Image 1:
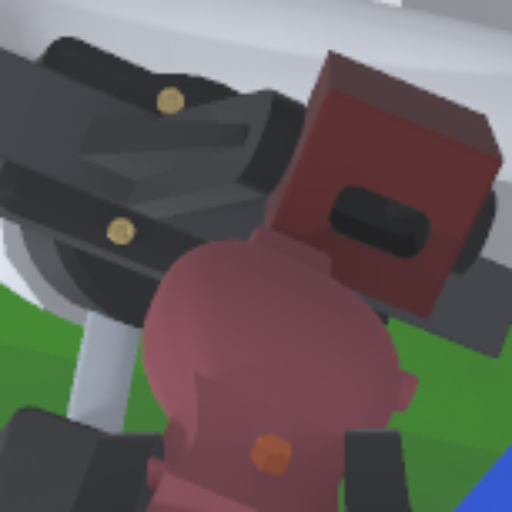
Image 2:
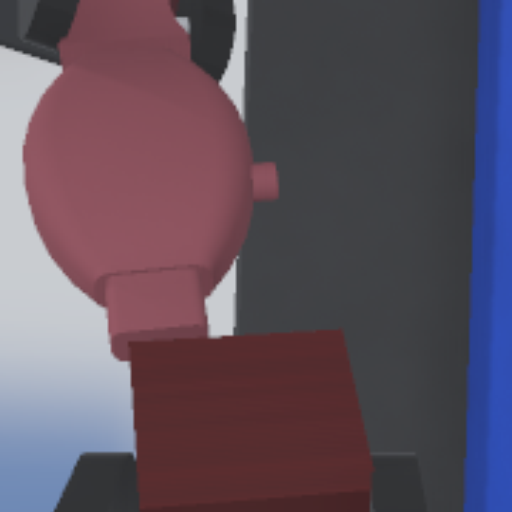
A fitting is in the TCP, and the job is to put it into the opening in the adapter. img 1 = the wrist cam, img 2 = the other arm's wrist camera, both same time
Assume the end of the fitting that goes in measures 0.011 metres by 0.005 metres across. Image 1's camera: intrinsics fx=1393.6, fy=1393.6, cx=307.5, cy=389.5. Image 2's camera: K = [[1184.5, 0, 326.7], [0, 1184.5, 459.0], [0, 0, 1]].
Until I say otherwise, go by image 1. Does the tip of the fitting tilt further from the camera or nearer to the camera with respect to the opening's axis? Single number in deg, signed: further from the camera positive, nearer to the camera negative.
-1
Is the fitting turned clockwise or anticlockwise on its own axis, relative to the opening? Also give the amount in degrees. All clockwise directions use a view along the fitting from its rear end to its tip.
3° clockwise
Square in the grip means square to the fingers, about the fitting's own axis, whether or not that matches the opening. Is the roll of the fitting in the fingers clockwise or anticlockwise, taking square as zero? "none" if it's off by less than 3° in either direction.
Clockwise
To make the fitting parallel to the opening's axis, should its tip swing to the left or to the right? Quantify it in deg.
2° left
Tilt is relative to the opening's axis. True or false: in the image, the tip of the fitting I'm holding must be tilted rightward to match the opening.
False
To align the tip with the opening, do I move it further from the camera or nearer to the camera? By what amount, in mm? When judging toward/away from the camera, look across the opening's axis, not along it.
4.2 mm nearer
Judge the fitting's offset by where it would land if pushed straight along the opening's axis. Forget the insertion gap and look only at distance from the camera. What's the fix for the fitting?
Move it toward the camera.
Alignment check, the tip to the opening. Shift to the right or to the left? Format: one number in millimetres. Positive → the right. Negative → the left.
11.7
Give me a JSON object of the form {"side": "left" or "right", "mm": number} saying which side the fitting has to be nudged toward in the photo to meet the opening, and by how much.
{"side": "right", "mm": 11.7}
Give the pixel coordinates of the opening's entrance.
x=380, y=222
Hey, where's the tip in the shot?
x=288, y=255
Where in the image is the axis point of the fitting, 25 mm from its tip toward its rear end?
x=276, y=334
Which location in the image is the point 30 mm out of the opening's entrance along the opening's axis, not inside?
x=389, y=311
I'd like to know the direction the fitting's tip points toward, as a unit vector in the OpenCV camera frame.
[0.04, -0.44, 0.90]
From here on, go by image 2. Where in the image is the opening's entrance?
x=241, y=391
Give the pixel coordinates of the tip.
x=160, y=343
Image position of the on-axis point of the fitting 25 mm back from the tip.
x=142, y=195
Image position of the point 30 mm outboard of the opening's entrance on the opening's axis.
x=217, y=224
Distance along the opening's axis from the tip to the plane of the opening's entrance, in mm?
0.3 mm
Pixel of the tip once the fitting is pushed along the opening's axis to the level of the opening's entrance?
x=160, y=345
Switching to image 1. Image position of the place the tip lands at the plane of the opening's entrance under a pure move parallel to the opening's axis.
x=288, y=255
